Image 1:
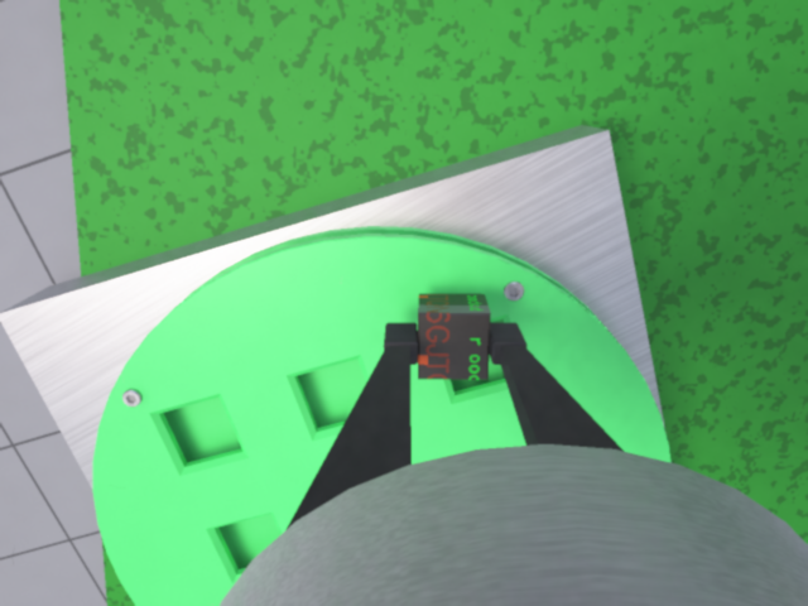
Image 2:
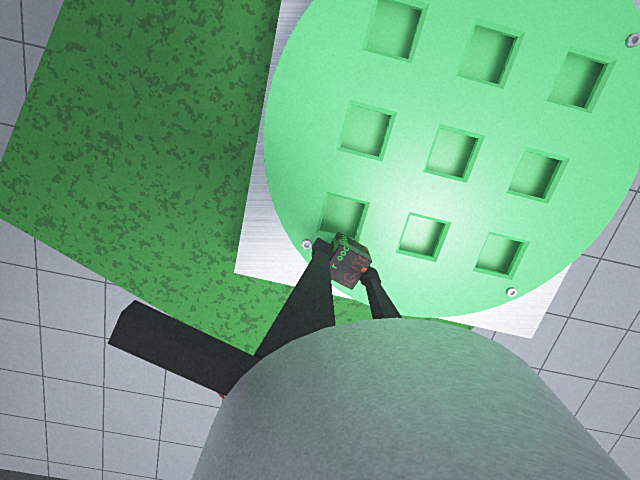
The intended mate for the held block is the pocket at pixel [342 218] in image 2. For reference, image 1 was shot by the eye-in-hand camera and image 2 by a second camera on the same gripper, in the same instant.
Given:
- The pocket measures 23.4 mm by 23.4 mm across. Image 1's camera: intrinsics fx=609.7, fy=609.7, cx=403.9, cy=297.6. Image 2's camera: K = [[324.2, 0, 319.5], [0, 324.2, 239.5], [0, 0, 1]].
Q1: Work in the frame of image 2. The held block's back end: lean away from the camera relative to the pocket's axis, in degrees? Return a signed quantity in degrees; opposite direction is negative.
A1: 3

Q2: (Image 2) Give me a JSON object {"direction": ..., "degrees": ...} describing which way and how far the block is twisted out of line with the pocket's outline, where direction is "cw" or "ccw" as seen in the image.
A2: {"direction": "cw", "degrees": 17}

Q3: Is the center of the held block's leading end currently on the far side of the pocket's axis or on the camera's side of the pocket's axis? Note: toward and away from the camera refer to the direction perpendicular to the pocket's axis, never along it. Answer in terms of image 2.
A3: far side

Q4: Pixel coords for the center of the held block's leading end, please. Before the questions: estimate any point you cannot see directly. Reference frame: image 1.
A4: (451, 324)

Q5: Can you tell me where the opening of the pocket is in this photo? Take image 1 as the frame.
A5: (479, 360)

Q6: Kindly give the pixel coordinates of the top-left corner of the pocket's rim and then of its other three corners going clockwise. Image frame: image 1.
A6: (437, 339), (504, 320), (520, 381), (455, 398)

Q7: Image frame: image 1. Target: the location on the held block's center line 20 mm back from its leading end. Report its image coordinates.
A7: (453, 346)

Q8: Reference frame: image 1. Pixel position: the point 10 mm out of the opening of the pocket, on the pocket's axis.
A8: (482, 373)

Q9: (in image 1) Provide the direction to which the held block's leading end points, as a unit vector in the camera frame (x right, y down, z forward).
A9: [0.04, -0.29, 0.96]

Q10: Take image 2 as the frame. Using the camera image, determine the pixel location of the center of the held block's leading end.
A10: (343, 253)

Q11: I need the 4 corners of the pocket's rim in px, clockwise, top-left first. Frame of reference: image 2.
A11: (328, 195), (366, 204), (355, 240), (319, 231)

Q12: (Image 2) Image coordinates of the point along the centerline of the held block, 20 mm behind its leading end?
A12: (346, 267)

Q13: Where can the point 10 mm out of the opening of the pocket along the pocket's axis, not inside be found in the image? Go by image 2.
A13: (343, 222)

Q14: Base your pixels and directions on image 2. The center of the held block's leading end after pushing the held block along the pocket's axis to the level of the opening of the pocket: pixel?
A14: (342, 248)

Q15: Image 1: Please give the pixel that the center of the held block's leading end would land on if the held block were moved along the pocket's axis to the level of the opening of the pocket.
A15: (449, 315)

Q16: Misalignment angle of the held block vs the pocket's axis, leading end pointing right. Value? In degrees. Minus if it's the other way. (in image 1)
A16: 1

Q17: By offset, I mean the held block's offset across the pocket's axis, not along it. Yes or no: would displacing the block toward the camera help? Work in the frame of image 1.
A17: No

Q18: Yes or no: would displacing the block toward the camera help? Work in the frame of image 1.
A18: No
